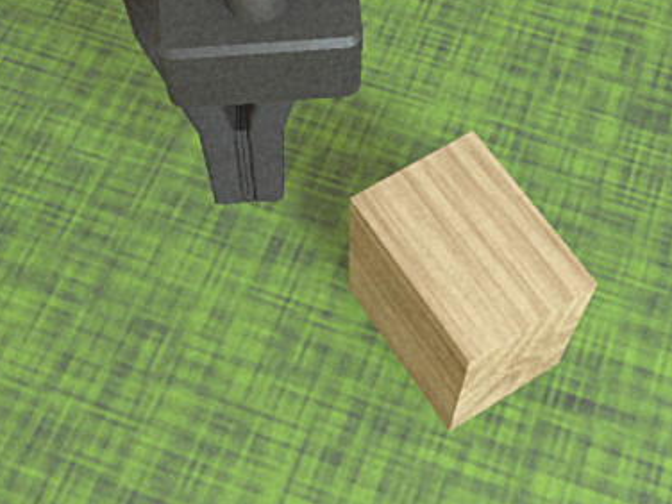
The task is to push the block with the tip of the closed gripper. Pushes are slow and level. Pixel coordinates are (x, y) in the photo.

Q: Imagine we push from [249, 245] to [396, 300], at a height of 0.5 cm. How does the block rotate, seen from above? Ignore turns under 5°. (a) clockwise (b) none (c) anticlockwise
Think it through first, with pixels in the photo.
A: In the photo, it goes mostly right.
The center of mass is at [460, 286]. Projected to the push's height, it's at [452, 319].
The push's line passes through the center of mass.
Pushing right, through the center of mass, slides it with almost no turn.
Answer: b
